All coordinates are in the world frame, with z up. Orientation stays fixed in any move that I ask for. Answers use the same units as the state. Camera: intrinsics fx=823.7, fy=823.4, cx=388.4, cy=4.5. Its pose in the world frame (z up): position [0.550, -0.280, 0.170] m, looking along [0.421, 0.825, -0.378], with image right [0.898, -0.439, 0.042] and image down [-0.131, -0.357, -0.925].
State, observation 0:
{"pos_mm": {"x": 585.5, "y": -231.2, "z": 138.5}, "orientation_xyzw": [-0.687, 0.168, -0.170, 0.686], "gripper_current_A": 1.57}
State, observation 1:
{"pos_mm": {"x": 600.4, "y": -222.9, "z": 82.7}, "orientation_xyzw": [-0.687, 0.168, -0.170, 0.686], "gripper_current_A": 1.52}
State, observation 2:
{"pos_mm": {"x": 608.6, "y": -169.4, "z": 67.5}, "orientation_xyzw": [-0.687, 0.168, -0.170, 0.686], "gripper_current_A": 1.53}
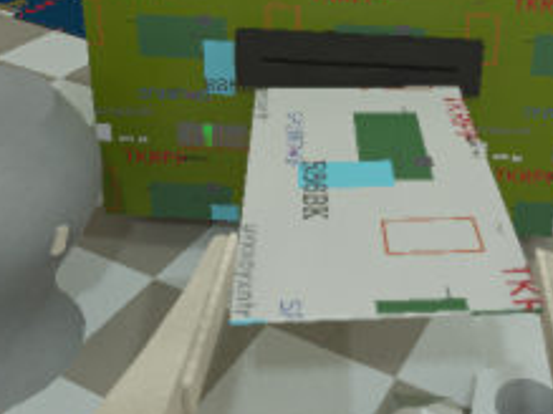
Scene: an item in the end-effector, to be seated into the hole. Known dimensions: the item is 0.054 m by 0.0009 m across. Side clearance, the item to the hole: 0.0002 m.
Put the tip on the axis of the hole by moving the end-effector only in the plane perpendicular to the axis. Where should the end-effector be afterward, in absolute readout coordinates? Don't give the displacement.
{"x": 607.9, "y": -169.0, "z": 69.0}
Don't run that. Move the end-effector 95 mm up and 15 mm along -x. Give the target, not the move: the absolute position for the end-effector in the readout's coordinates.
{"x": 593.6, "y": -169.4, "z": 162.5}
